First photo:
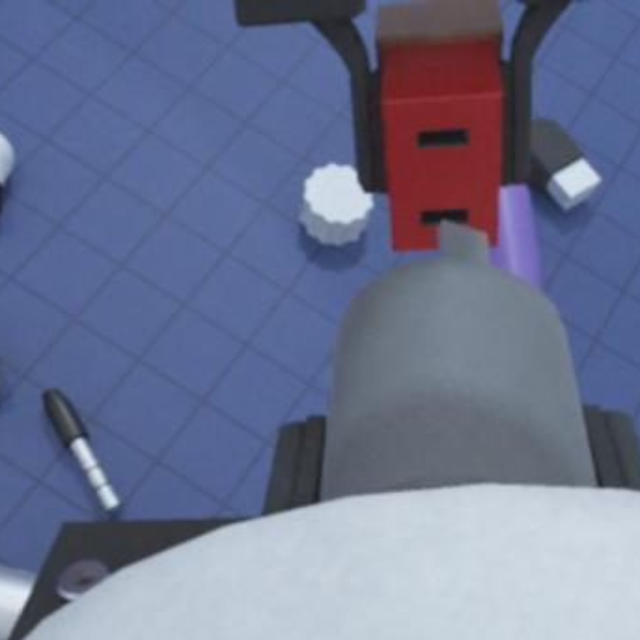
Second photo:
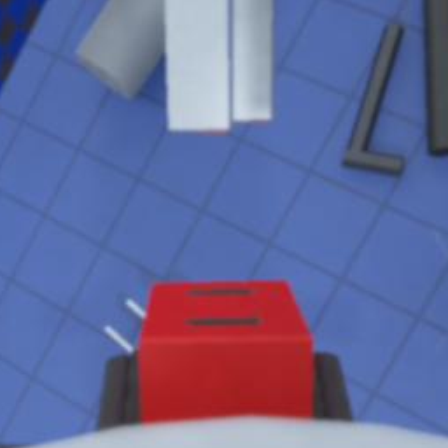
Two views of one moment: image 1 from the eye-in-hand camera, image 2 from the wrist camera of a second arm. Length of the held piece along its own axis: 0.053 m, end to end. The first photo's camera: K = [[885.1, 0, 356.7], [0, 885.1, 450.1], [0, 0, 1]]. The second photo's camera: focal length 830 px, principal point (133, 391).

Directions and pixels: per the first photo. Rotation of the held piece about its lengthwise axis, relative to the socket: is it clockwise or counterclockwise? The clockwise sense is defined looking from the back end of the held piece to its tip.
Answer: Clockwise
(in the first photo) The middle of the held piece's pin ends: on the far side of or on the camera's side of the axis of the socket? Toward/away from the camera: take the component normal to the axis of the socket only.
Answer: Far side
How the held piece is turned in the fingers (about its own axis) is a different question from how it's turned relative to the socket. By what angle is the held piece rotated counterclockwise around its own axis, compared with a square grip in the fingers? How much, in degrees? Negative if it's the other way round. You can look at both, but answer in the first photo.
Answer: -23
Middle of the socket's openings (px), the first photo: (443, 179)
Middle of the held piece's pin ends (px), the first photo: (444, 269)
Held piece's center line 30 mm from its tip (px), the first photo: (451, 416)
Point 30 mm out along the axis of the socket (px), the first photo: (449, 298)
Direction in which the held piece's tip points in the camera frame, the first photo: [0.04, -0.70, 0.72]
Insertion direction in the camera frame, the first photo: [0.04, -0.71, 0.70]
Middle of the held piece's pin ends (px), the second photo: (224, 127)
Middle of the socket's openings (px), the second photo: (221, 305)
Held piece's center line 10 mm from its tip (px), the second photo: (223, 23)
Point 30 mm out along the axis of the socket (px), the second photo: (220, 3)
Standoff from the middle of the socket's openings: 18.4 mm
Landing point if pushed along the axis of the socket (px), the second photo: (224, 297)
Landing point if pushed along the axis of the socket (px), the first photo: (441, 199)
